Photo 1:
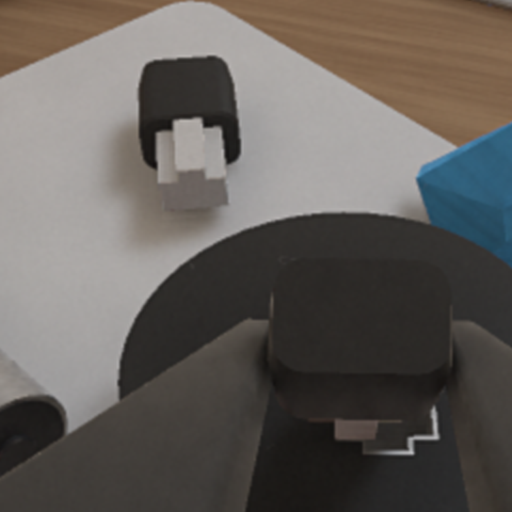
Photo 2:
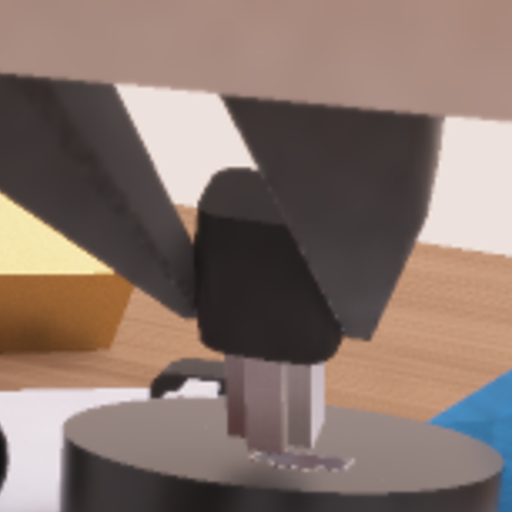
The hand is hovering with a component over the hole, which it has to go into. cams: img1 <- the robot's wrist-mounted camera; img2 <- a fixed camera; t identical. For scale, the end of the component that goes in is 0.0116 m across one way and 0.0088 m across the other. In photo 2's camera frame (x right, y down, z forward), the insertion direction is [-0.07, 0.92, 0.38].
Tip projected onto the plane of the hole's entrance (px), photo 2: (274, 455)
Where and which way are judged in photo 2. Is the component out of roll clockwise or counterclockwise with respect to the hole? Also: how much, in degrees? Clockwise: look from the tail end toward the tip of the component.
2 deg clockwise
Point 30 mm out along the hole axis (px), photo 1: (393, 243)
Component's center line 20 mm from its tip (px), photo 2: (273, 300)
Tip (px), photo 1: (355, 396)
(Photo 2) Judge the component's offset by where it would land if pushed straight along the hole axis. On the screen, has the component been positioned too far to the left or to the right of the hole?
It has been positioned too far to the left.
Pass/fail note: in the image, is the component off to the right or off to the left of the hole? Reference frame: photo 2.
Off to the left
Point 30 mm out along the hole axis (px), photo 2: (323, 229)
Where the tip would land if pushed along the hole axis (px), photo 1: (355, 414)
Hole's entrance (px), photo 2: (302, 459)
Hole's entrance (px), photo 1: (386, 415)
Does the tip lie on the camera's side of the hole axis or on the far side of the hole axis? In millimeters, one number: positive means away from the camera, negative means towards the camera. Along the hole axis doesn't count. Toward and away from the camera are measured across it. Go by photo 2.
+1.1
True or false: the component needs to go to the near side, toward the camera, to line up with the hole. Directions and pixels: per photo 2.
True
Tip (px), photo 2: (276, 428)
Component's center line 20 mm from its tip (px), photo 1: (358, 356)
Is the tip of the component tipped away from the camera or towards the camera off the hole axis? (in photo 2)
Away
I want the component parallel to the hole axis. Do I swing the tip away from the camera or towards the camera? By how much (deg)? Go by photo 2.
26 deg towards
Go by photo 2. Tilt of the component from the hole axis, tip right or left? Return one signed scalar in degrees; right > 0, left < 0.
+5
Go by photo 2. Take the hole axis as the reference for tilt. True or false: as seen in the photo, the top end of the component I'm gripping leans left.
True
